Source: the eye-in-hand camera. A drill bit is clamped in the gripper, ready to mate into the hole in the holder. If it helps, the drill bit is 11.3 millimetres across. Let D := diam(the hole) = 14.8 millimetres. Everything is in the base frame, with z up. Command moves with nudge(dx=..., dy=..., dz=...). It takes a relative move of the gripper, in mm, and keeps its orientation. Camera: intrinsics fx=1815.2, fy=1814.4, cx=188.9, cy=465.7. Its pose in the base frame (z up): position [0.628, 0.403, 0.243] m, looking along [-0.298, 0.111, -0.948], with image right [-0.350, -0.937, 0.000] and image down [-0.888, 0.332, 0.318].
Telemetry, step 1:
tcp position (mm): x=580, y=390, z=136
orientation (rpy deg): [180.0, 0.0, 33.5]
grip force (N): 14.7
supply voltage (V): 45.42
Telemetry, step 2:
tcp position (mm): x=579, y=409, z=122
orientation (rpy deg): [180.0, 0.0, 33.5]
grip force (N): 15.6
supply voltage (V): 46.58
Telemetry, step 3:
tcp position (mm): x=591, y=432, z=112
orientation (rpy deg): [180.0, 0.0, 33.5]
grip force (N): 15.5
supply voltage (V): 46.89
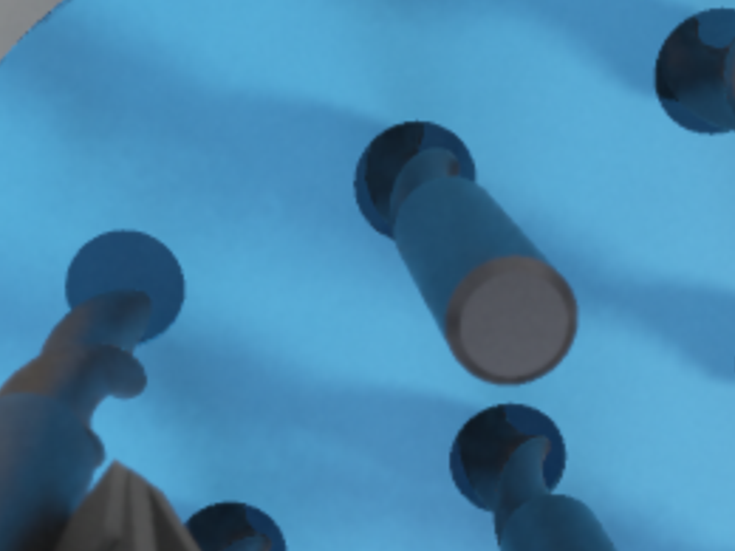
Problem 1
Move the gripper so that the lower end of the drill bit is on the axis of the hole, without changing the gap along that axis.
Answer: nudge(dx=-1, dy=0, dz=0)
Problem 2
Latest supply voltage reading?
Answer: 46.89 V
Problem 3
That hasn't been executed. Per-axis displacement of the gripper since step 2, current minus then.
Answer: x=12, y=23, z=-10
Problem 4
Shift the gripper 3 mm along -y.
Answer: nudge(dx=0, dy=-3, dz=0)
